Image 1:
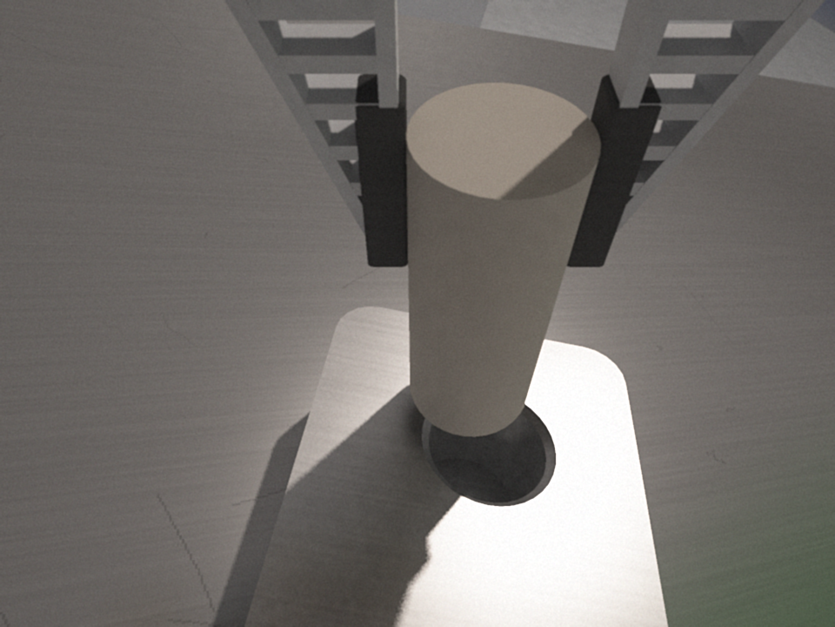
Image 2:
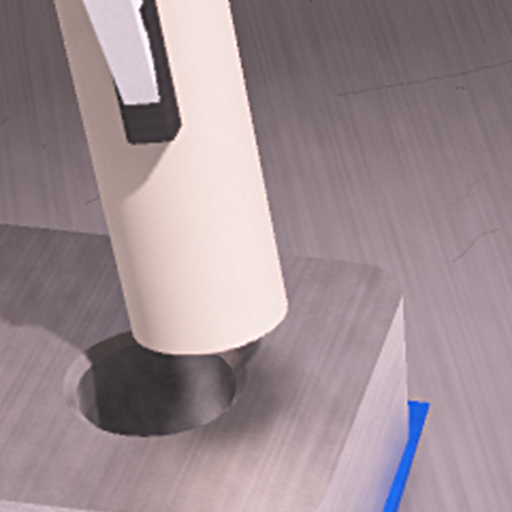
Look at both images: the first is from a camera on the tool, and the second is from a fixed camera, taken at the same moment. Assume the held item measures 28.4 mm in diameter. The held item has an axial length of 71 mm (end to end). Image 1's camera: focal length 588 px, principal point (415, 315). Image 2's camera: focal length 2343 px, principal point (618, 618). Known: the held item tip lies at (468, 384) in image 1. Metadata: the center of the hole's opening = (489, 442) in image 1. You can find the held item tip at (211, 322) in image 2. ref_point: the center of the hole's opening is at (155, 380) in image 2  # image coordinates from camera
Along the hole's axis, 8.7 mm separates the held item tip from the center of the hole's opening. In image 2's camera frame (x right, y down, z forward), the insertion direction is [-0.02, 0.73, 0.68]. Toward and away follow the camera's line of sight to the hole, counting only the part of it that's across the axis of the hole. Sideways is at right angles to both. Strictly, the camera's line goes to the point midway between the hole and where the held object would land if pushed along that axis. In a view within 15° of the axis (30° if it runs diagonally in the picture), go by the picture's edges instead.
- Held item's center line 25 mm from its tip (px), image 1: (476, 322)
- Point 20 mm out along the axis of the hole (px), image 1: (511, 392)
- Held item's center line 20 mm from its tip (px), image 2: (189, 221)
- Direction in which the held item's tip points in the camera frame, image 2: [0.10, 0.83, 0.55]
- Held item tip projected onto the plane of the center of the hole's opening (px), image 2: (215, 360)
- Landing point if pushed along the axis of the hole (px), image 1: (460, 405)

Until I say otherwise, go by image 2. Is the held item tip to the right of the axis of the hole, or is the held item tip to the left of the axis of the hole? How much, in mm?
11 mm right

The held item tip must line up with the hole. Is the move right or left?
Left

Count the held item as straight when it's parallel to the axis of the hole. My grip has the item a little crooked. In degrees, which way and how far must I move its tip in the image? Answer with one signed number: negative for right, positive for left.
5°

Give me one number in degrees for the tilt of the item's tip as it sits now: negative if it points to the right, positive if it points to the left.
-5°

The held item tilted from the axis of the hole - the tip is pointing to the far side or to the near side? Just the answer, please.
Near side

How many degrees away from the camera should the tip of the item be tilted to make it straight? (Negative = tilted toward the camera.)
10°

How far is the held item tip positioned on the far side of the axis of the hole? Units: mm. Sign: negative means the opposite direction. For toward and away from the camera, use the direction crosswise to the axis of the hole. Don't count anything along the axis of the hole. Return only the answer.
4

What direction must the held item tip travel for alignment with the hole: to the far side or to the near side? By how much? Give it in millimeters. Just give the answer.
4 mm to the near side

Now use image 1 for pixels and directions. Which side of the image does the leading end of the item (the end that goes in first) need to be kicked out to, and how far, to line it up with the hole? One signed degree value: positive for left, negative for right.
6°

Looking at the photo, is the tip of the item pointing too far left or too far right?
It's pointing too far right.
